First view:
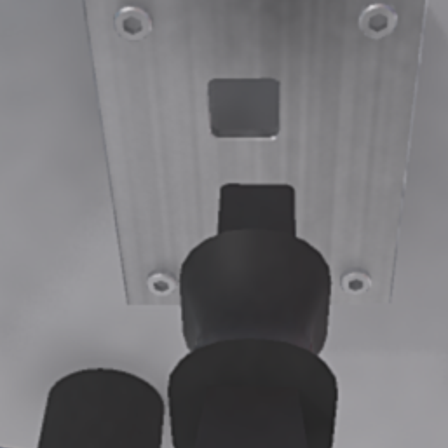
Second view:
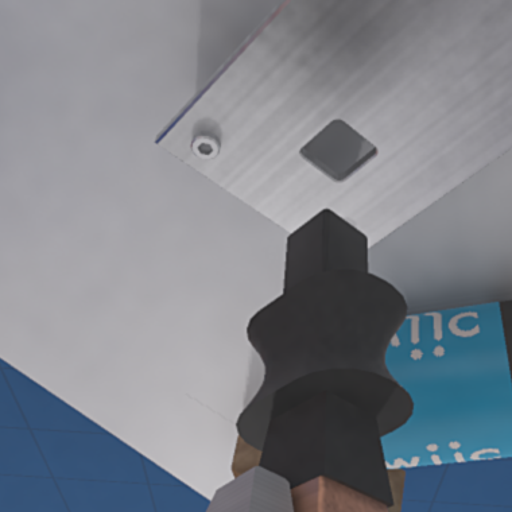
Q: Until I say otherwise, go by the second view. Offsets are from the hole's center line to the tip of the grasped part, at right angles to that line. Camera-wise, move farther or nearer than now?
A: Farther
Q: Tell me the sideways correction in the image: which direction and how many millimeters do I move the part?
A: Right, 1 mm
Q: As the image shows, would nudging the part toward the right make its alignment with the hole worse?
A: No
